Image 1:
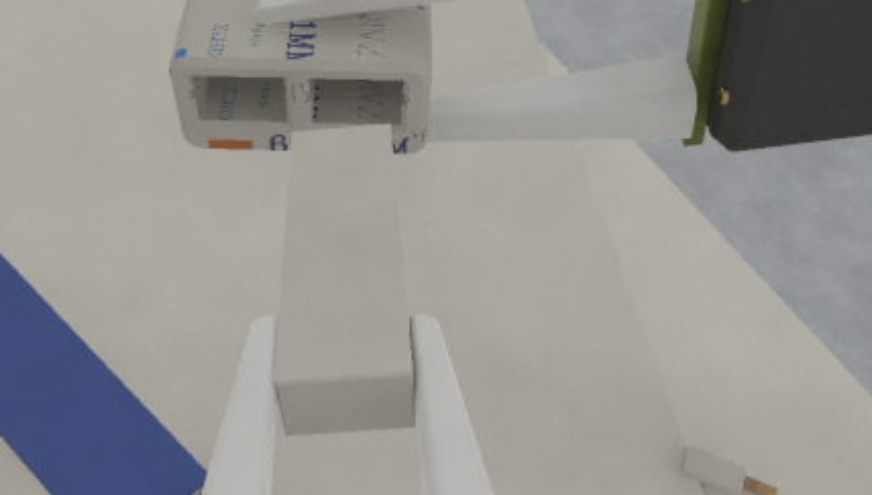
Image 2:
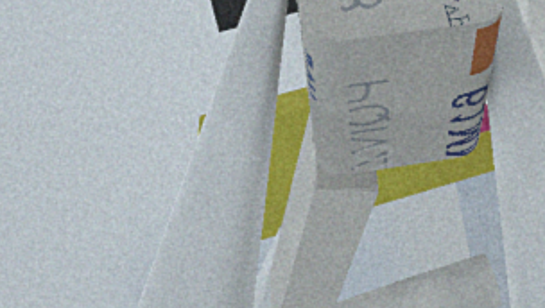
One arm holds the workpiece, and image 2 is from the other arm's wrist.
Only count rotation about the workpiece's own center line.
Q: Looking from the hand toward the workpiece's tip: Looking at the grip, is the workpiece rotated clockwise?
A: No
